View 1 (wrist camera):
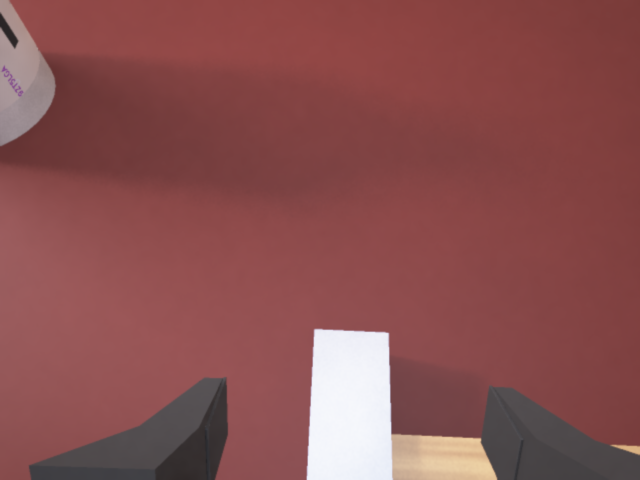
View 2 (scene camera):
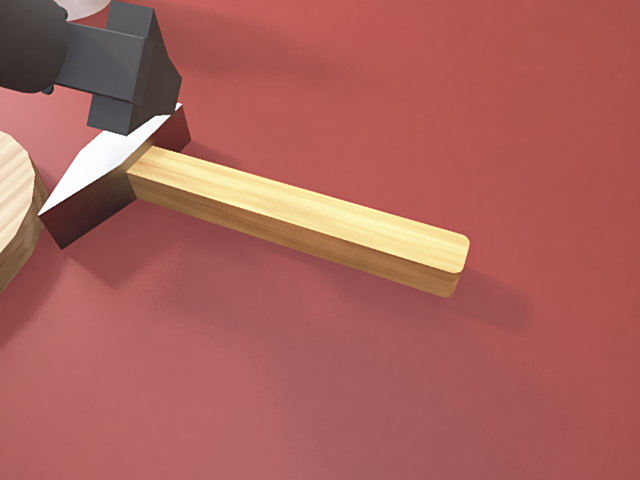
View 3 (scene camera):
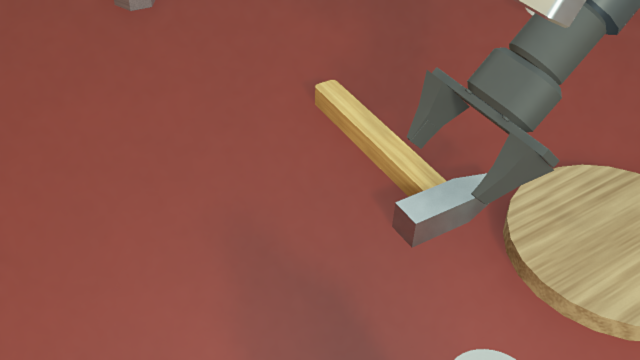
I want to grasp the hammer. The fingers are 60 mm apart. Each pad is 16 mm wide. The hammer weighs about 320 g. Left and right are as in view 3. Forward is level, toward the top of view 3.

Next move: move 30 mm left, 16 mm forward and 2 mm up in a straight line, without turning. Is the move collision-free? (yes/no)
yes
